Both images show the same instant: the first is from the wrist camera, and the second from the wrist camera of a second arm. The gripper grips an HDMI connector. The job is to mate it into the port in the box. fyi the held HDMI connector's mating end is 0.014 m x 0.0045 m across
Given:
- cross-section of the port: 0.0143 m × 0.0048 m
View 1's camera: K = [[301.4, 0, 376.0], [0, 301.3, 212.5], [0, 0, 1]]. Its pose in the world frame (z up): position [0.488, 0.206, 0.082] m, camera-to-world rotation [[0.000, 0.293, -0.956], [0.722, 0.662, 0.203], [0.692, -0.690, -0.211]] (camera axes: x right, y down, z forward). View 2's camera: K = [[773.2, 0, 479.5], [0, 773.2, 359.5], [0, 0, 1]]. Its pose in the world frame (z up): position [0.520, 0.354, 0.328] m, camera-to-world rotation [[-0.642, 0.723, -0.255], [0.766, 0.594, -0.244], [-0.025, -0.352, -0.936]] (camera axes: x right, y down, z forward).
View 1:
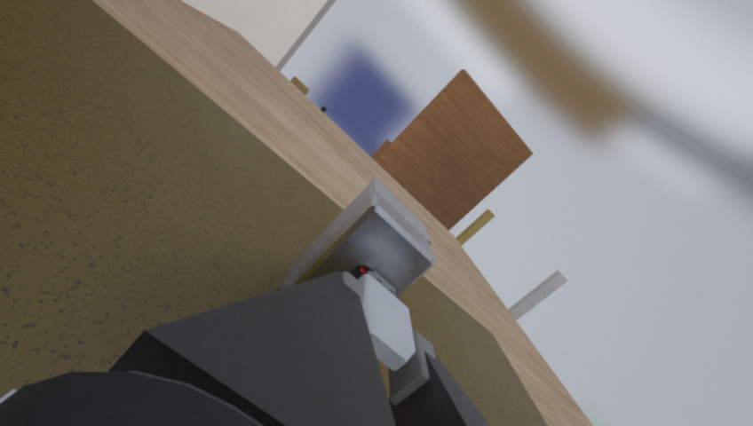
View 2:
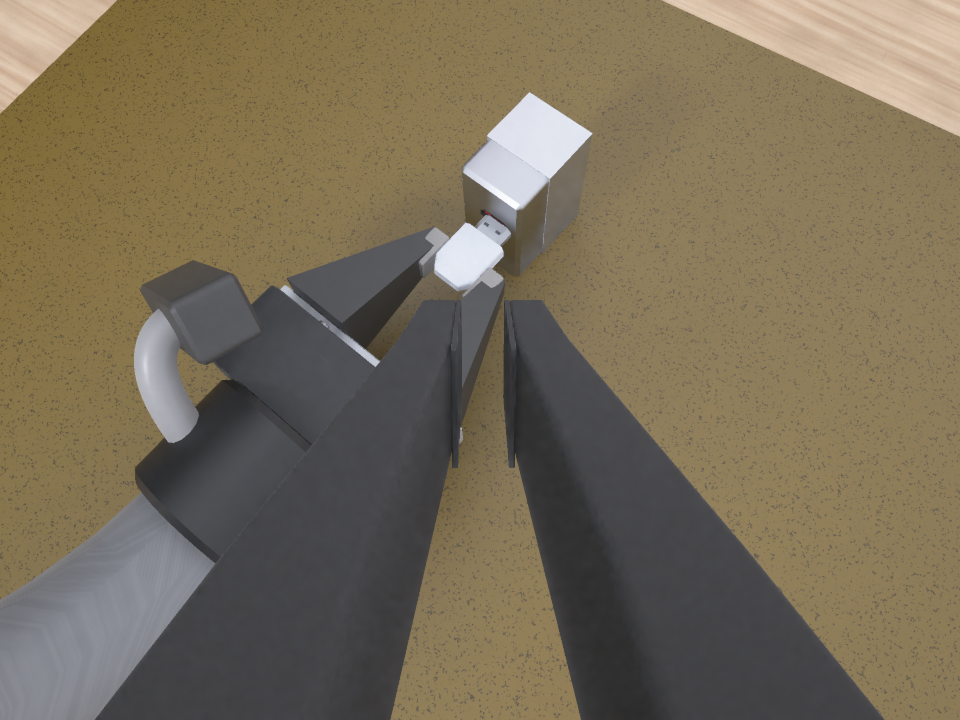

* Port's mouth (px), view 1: (371, 279)
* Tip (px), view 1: (380, 283)
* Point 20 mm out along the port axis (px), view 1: (370, 312)
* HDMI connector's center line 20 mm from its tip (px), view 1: (381, 318)
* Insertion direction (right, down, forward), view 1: [0.00, -0.29, 0.96]
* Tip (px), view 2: (498, 224)
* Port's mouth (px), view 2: (494, 220)
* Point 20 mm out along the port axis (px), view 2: (464, 252)
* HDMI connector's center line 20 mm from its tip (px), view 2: (468, 257)
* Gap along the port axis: 1.2 mm
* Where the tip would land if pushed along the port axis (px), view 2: (500, 222)
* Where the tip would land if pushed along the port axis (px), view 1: (380, 282)

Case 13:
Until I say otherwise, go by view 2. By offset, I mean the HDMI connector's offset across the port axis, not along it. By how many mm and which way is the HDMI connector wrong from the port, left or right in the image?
2.4 mm right

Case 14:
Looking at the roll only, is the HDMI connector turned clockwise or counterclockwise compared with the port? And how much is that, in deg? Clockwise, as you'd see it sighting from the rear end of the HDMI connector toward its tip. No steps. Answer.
0°

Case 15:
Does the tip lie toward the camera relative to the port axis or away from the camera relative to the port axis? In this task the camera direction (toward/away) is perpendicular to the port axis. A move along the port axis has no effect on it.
Toward

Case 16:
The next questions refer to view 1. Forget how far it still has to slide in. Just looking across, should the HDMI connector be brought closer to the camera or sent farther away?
closer

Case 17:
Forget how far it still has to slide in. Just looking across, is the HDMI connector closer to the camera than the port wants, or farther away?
farther away
